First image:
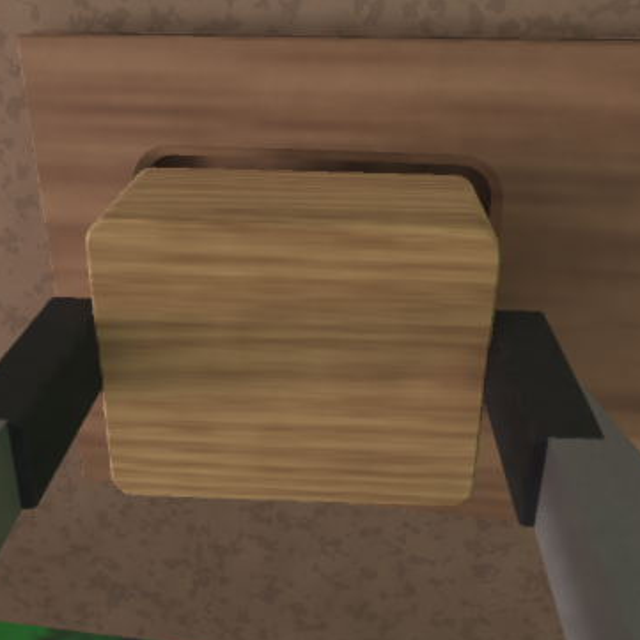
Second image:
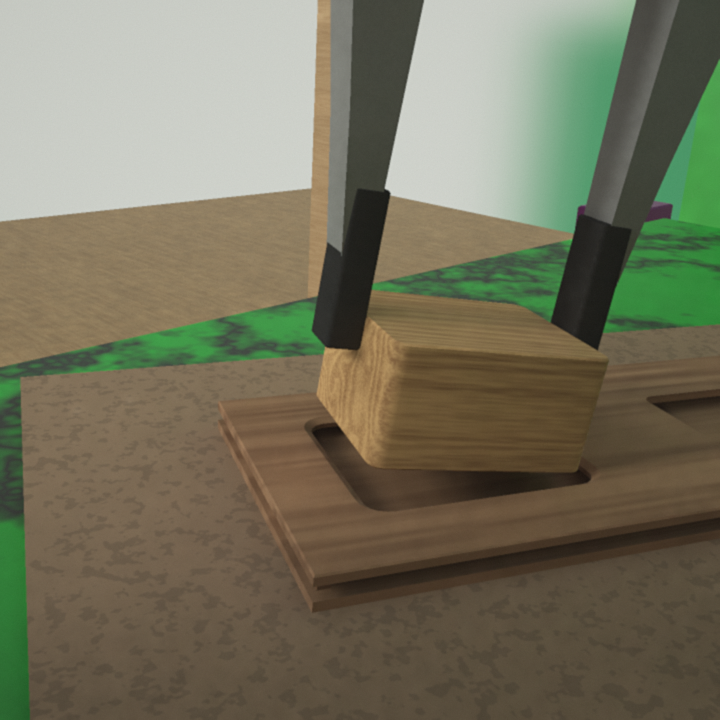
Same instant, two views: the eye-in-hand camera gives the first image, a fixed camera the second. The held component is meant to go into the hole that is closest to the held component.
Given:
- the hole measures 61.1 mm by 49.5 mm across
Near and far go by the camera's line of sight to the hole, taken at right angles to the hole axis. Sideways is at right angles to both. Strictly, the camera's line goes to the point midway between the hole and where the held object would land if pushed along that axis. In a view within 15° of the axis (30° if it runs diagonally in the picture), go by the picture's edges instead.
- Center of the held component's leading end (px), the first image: (302, 298)
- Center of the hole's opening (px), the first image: (312, 296)
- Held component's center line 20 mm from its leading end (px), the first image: (295, 345)
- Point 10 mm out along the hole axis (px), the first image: (302, 317)
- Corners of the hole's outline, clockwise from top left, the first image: (140, 155), (494, 167), (471, 427), (164, 402)
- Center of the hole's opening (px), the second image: (446, 447)
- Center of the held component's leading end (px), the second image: (442, 431)
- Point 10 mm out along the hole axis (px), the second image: (450, 412)
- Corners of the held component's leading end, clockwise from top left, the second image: (312, 392), (496, 402), (582, 474), (370, 470)
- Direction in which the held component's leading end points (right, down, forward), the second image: [-0.19, 0.94, 0.30]
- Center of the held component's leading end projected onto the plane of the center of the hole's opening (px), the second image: (440, 446)
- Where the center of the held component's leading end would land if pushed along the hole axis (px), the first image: (306, 290)
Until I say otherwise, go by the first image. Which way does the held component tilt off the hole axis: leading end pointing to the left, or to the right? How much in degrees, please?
7° left
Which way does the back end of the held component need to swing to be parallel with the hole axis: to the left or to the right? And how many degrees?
7° left
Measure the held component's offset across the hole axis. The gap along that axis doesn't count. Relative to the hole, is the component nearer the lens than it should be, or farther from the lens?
Nearer
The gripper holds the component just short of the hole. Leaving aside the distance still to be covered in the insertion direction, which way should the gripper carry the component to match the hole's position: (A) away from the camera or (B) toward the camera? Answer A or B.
A
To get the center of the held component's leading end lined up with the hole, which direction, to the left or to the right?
Right
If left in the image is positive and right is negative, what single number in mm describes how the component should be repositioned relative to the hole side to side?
-1.5 mm
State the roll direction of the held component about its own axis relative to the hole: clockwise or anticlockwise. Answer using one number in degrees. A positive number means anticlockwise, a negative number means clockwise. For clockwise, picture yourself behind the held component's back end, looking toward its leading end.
-1
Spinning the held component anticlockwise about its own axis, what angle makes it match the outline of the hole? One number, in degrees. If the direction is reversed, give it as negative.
1
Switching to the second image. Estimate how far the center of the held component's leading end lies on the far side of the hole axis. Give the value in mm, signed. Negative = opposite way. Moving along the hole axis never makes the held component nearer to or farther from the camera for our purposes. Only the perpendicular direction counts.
0.6
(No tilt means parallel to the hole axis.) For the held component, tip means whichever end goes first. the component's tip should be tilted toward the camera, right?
no
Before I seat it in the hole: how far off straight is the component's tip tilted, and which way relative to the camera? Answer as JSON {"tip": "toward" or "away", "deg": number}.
{"tip": "toward", "deg": 3}
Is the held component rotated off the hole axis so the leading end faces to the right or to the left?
Left
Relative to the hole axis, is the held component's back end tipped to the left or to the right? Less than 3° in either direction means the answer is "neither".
Right
